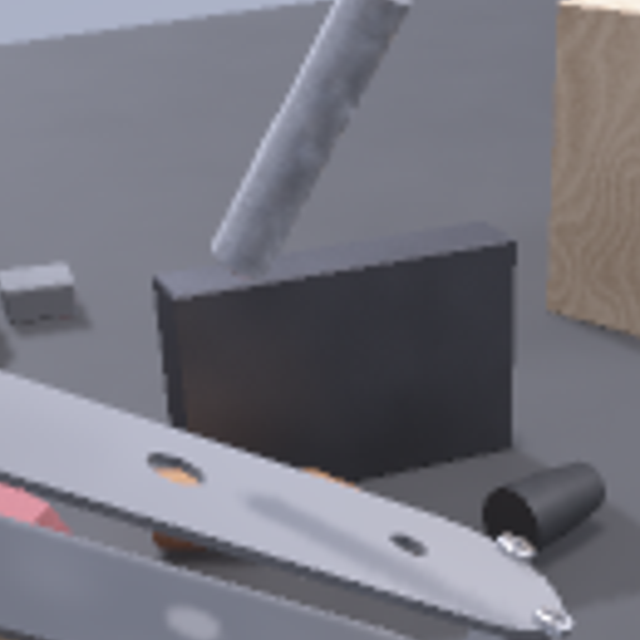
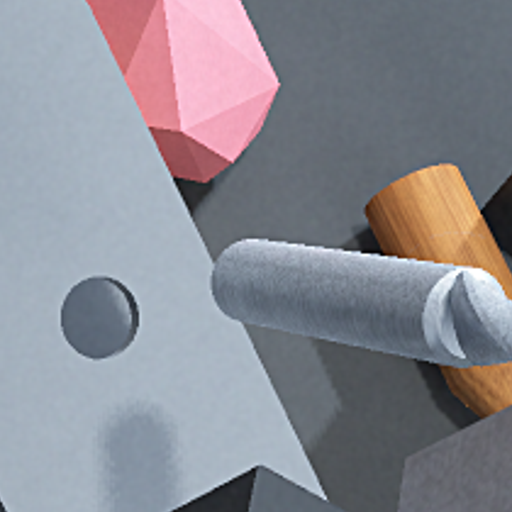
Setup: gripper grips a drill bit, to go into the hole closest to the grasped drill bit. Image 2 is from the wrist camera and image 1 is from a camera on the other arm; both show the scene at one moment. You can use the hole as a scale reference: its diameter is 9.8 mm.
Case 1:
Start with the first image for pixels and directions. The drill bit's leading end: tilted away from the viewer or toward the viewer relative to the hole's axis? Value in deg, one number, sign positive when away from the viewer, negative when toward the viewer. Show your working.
If it were straight, the drill bit would be seen about 76° from end-on
It's seen about 68° from end-on
Its rear end leans 76 - 68 = 8° toward the viewer, so its leading end points away from the viewer
Answer: 8
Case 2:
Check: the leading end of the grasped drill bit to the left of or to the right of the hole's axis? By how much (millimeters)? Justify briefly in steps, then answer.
Leading end at (237, 265), hole at (176, 469)
Gap along the axis ≈ 32.6 mm
Pushed straight in, it lands at (162, 463)
Its miss has a component of 15.5 px to the left
Scale that way ≈ 6.57 px/mm
Offset = 15.5 / 6.57 = 2.4 mm
Answer: left, 2.4 mm
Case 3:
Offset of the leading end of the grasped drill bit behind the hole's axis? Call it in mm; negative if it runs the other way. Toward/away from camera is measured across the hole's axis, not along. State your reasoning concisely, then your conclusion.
The first image: leading end at (237, 265), hole at (176, 469)
The second image: leading end at (246, 280), hole at (100, 317)
Let g be the gap along the axis, d the offset away from the first image's camera, and s the offset to the right in the first image
s ≈ -2.4 mm
In the first image it looks 30.3 mm out along the axis: 0.93 g + 0.37 d = 30.3
In the second image it looks 14.7 mm out along the axis: 0.46 g + 0.87 d + 0.17 s = 14.7
Solving: g = 32.5 mm, d = 0.2 mm
Answer: 0.2
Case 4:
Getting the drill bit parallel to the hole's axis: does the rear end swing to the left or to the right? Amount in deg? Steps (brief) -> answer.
Leading end at (237, 265)
30 mm back along its center line: (337, 72)
If it were straight, that would be at (316, 55)
The difference has a component of 25.4 px to the right
At about 7.64 px/mm, that's 25.4 / 7.64 = 3.3 mm
Its rear end leans asin(3.3 / 30) = 6° that way, so its leading end points to the left
Answer: left, 6°
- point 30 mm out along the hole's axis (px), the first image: (245, 288)
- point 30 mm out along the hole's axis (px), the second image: (238, 303)
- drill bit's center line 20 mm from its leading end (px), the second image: (340, 296)
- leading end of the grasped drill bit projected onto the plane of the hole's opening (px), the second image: (95, 298)
